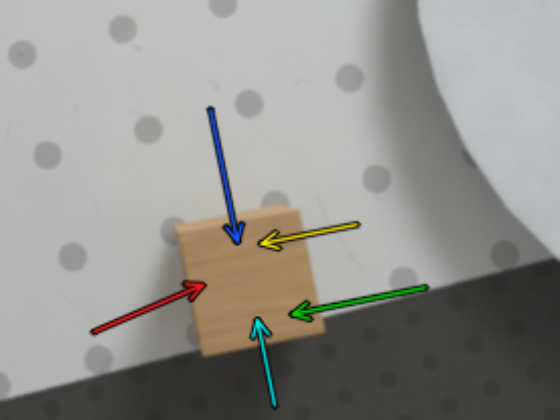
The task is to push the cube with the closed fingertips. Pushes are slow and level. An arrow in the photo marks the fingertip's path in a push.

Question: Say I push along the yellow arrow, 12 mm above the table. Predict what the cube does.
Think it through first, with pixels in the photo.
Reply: The push goes from (357, 224) to (261, 243).
In the photo, it goes mostly left.
The center of mass is at (244, 275).
The push's line passes above the center of mass.
Pushing left, above the center of mass, turns it counterclockwise.
Answer: It slides, and turns counterclockwise by about 25° (seen from above).
